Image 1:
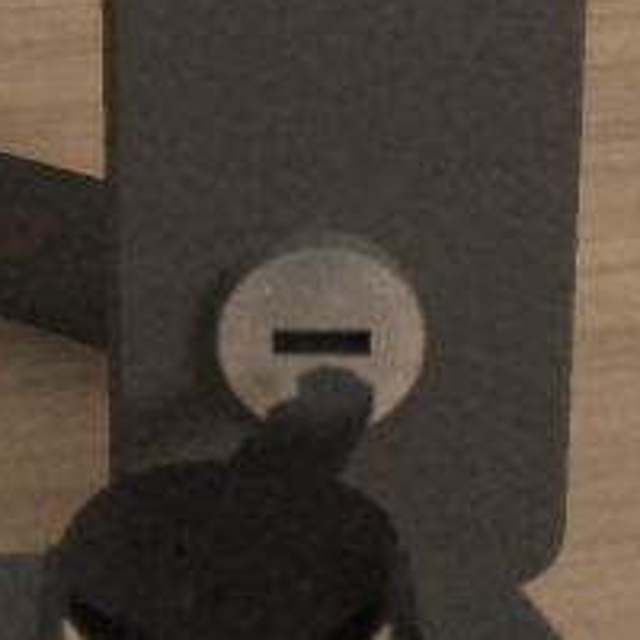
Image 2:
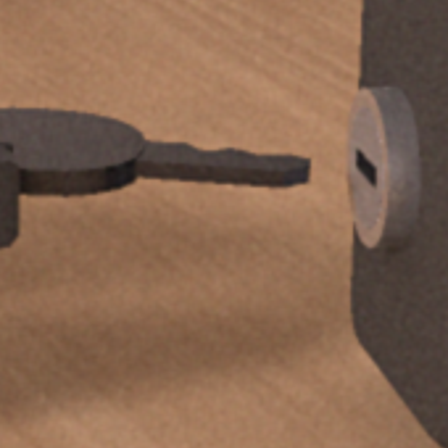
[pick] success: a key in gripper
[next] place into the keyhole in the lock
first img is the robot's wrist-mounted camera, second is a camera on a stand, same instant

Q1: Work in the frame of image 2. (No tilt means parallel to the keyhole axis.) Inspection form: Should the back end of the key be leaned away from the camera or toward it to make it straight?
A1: The back end should be leaned 16° toward the camera.
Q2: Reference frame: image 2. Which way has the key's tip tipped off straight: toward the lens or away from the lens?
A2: Toward the lens, by 16°.
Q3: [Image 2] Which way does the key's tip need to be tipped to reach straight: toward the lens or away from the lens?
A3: Away from the lens, by 16°.
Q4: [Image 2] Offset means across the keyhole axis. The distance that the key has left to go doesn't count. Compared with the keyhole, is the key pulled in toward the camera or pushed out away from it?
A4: Pulled in
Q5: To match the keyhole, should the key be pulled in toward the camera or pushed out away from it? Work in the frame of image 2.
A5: Pushed out
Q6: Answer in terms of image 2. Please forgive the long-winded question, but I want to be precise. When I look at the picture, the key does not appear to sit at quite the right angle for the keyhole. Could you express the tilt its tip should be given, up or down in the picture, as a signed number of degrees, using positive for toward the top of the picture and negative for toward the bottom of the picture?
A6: +7°
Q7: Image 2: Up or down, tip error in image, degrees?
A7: Down 7°
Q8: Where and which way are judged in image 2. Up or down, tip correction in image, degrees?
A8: Up 7°
